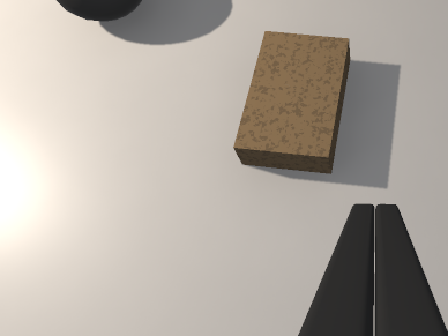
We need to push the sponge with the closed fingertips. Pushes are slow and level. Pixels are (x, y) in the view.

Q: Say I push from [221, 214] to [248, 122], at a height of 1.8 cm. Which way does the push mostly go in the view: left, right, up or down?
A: up

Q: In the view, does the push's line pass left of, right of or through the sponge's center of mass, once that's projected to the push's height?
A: Left of it

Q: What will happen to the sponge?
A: It slides, and turns clockwise by about 10° (seen from above).
